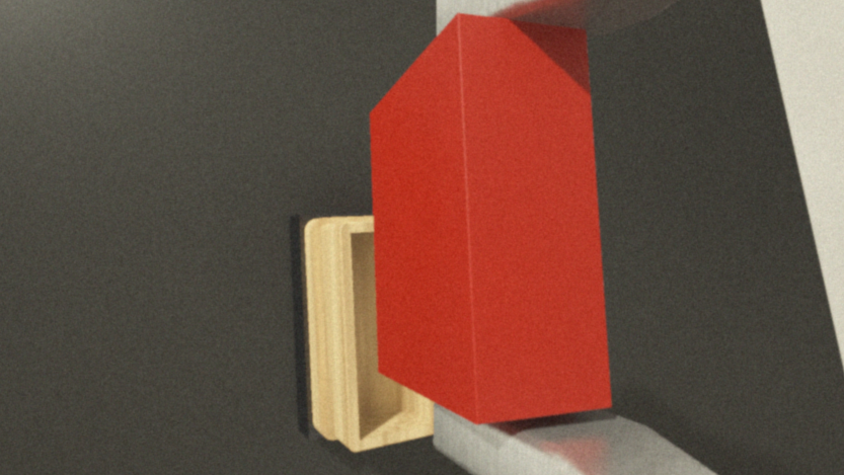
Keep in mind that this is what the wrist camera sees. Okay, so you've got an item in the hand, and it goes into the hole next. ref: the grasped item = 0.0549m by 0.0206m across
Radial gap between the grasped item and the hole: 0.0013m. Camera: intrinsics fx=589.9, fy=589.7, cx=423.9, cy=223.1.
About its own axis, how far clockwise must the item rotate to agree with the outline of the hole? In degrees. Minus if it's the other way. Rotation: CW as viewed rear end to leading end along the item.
-2

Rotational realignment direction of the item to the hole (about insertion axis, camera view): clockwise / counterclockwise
counterclockwise

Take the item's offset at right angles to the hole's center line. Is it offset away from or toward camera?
Toward

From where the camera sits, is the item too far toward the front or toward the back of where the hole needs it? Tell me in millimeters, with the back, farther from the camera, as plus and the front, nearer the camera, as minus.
-16 mm

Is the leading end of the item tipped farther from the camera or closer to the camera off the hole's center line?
farther

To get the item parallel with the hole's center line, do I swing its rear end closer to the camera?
no
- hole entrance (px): [393, 331]
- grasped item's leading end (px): [419, 239]
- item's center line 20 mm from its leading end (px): [454, 231]
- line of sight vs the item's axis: 19°
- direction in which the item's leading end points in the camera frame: [-0.33, 0.10, 0.94]
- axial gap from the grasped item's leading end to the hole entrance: 40 mm
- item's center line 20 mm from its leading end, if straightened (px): [468, 238]
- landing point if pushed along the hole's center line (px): [353, 240]
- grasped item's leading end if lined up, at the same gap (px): [466, 354]
